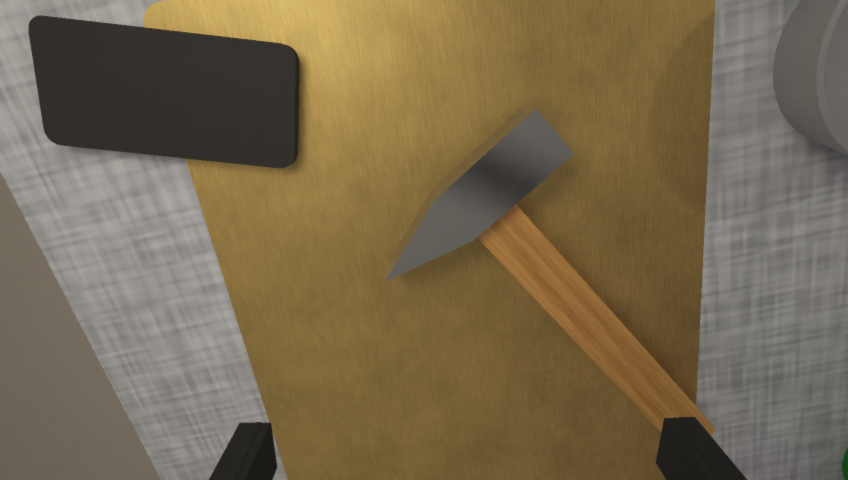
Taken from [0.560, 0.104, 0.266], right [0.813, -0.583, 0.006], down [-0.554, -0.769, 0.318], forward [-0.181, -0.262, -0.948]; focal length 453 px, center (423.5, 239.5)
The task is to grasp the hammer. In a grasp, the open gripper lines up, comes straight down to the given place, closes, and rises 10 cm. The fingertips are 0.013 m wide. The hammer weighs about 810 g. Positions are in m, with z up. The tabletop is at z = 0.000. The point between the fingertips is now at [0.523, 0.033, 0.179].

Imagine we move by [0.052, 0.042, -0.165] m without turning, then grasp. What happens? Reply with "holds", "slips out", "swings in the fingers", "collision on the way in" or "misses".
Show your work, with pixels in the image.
Open fingertips: [389, 117] and [558, 116]
Their height above the table: 0.014 m
Way in: clear.
The fingers overlap it by 0.017 m from their tips.
They meet a corner or a slope.
That's too steep for friction to hold.
Answer: slips out
